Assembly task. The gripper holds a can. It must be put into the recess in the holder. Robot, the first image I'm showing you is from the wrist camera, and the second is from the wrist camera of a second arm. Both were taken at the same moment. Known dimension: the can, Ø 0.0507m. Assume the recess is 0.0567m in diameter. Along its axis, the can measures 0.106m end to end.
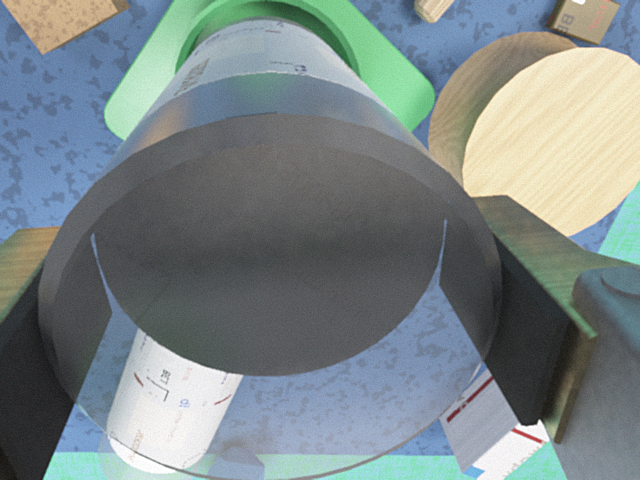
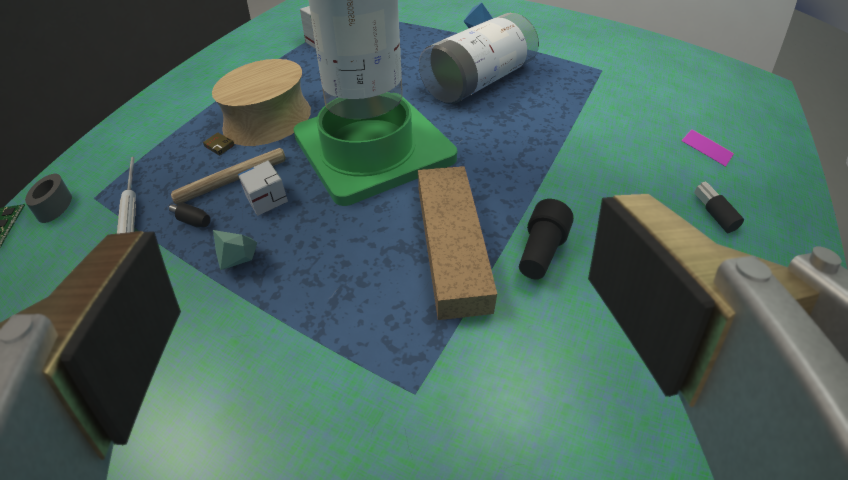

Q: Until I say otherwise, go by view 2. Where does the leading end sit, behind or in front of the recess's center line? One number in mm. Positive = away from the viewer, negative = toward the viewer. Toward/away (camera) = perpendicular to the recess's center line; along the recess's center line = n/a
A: -0.7
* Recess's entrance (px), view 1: [270, 98]
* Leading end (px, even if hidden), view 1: [266, 107]
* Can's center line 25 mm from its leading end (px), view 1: [268, 131]
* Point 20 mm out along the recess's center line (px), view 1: [271, 114]
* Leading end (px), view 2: [363, 99]
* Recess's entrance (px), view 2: [363, 114]
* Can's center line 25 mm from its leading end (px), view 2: [360, 65]
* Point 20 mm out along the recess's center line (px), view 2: [360, 88]
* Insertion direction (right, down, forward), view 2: [0.02, 0.67, 0.74]
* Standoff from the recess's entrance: 11.8 mm
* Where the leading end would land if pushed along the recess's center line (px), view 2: [365, 114]
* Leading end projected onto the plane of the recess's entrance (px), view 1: [265, 98]
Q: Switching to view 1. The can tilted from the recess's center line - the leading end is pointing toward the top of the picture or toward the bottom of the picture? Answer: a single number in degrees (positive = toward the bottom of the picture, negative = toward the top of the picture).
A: 0
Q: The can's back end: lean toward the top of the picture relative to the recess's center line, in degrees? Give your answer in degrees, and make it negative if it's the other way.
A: 0
